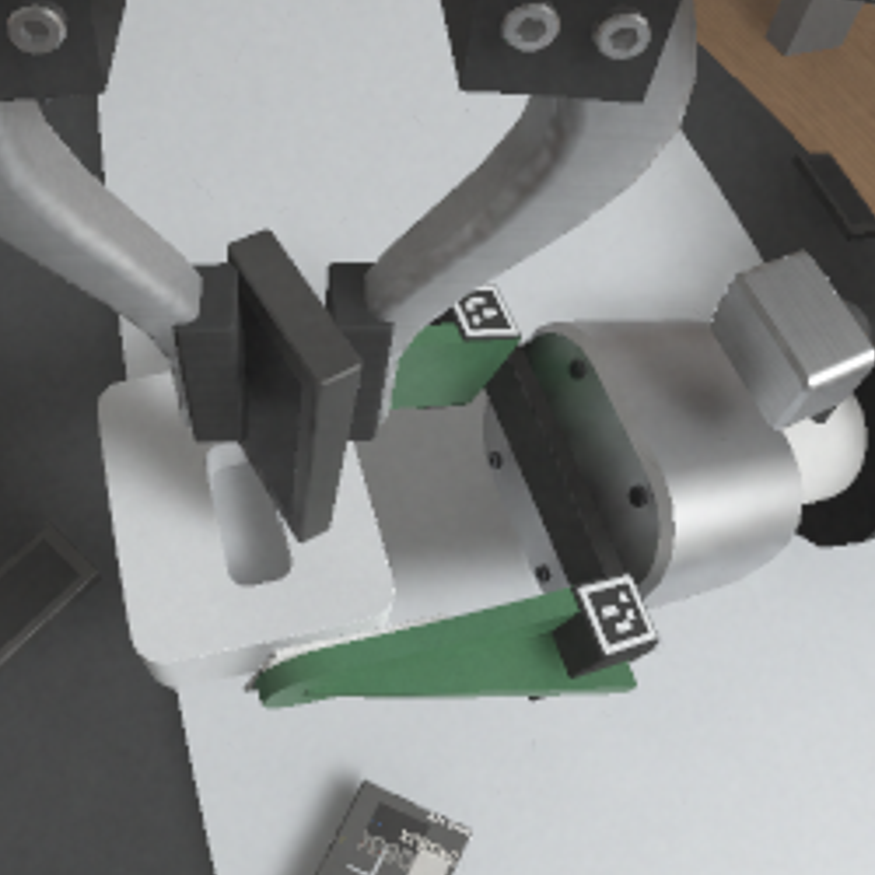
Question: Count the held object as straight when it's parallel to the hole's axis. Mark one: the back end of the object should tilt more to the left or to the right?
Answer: left

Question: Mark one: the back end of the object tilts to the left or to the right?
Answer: right

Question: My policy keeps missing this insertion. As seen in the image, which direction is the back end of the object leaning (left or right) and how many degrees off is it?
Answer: Right, 2 degrees

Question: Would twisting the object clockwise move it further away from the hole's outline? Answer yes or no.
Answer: No

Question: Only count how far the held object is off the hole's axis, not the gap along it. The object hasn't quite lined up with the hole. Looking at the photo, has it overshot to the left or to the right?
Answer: It has overshot to the right.

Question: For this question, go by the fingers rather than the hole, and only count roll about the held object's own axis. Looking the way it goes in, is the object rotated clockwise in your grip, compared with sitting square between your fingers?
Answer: No

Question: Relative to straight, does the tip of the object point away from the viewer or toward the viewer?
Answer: away

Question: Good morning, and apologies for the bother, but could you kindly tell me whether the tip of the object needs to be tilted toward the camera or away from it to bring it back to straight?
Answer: Toward
